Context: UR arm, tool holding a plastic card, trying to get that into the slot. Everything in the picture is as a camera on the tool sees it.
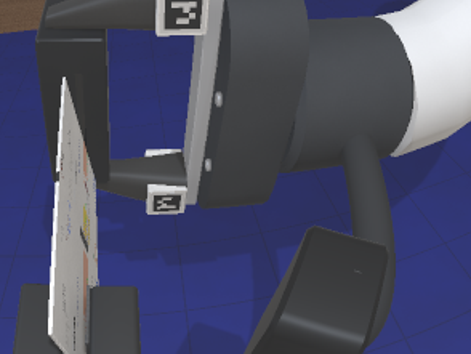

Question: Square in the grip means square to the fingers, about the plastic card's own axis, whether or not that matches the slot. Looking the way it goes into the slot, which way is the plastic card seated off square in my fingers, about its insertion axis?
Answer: Counterclockwise
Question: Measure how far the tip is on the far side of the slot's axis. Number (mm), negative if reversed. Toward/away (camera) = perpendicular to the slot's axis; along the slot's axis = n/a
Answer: -7.6
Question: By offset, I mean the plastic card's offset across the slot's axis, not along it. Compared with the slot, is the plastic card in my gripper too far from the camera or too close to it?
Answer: It's too close to the camera.
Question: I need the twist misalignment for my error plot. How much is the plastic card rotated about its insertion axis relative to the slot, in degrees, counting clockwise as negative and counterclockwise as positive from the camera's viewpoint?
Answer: 9°
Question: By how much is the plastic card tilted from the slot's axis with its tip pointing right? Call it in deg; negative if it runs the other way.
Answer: -2
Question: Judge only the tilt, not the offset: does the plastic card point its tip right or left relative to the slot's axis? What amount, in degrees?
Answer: left, 2 degrees
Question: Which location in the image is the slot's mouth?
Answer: (82, 130)
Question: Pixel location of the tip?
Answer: (80, 134)
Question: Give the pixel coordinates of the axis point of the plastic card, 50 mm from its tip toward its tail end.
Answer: (79, 253)
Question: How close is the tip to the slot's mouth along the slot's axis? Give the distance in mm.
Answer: 9.9 mm
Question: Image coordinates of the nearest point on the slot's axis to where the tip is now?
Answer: (81, 149)
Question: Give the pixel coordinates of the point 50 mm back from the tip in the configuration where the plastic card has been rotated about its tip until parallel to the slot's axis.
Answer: (73, 252)
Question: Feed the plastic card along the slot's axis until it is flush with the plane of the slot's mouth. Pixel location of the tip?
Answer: (81, 116)
